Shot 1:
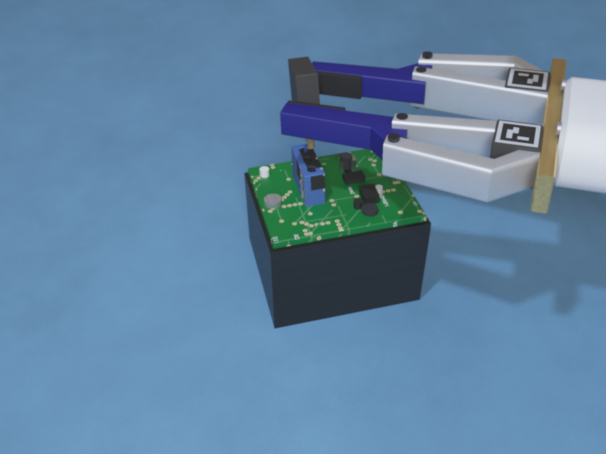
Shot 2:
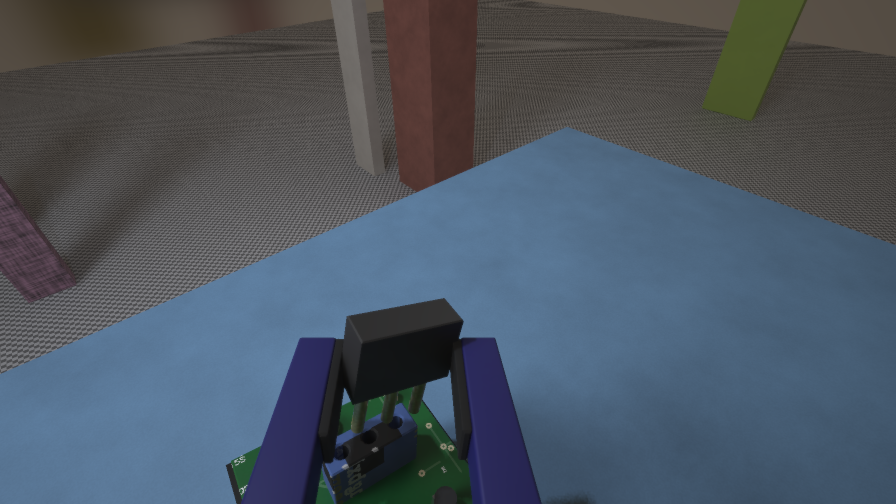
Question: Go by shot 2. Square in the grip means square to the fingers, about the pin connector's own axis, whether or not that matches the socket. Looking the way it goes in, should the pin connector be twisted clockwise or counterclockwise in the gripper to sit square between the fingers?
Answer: It should be twisted clockwise in the gripper.
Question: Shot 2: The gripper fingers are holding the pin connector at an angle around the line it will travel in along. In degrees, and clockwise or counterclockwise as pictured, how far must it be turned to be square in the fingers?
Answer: 27 degrees, clockwise
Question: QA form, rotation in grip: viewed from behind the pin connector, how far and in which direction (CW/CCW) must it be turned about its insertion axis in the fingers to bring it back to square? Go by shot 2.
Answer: 27° CW
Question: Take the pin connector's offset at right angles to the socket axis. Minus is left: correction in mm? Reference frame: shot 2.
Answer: -4.6 mm
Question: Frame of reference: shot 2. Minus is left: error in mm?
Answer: 4.6 mm
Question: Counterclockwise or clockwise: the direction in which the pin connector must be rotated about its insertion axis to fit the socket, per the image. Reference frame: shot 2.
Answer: counterclockwise
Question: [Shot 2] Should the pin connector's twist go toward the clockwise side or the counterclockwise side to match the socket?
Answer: counterclockwise
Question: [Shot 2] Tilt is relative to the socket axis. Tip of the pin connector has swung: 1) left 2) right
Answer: 1
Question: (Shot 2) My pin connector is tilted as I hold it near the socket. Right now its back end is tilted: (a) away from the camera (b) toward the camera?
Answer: a
